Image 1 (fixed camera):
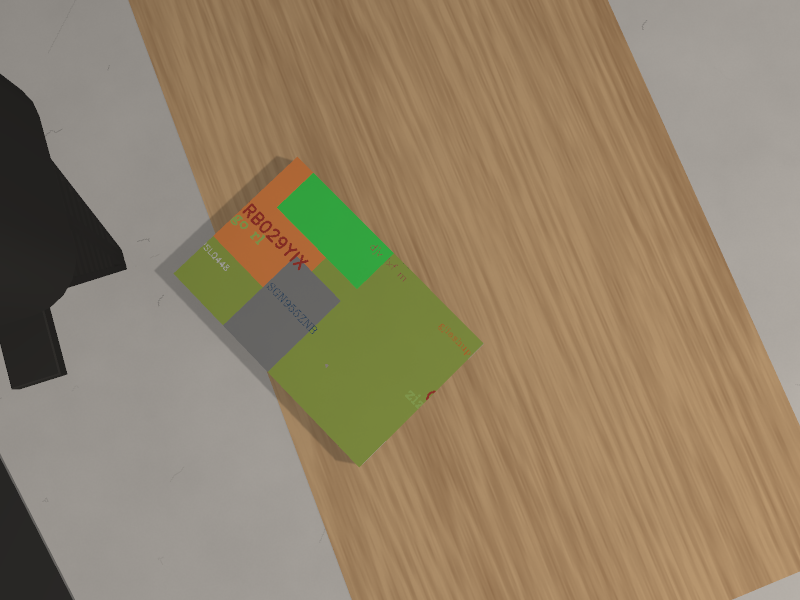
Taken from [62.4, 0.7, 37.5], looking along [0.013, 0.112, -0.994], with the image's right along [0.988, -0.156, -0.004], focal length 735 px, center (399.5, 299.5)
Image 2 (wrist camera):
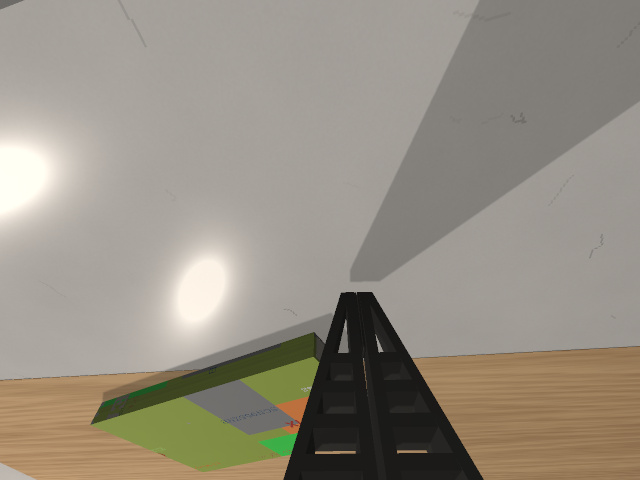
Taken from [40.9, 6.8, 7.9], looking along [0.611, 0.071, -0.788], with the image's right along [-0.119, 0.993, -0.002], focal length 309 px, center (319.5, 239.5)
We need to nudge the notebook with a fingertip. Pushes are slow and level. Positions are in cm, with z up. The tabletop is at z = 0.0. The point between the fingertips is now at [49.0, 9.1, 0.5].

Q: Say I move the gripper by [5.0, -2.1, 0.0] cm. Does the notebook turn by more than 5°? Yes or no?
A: No
